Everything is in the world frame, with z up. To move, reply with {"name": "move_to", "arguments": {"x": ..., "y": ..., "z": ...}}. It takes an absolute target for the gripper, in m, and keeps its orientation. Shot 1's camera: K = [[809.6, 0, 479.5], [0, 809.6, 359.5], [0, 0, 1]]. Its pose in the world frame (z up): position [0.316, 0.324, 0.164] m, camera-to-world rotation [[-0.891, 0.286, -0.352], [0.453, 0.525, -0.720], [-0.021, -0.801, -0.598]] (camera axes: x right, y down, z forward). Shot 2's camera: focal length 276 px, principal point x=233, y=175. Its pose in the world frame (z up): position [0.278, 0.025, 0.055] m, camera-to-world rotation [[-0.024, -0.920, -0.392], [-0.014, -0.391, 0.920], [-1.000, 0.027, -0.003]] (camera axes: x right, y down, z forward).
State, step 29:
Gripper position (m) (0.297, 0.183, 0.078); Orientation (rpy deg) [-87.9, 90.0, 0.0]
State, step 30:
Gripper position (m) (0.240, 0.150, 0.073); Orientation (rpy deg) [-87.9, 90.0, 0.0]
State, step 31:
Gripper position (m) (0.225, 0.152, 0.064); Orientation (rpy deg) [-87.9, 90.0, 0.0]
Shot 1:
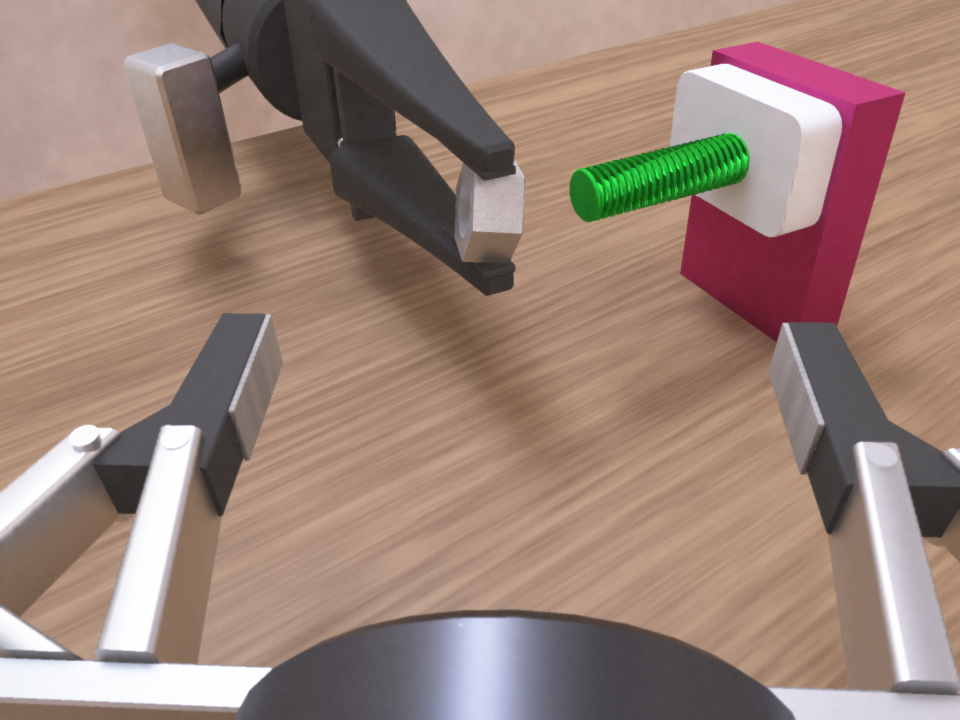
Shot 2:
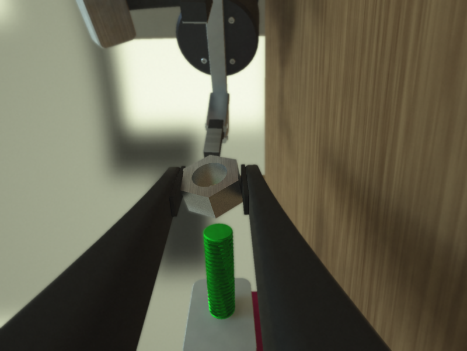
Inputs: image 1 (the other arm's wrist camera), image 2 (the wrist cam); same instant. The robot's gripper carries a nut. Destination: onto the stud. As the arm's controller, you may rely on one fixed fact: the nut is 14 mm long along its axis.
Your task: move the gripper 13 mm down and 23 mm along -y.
{"name": "move_to", "arguments": {"x": 0.225, "y": 0.129, "z": 0.051}}

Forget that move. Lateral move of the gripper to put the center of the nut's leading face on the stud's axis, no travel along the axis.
{"name": "move_to", "arguments": {"x": 0.225, "y": 0.154, "z": 0.064}}

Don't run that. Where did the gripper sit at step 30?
(0.240, 0.150, 0.073)
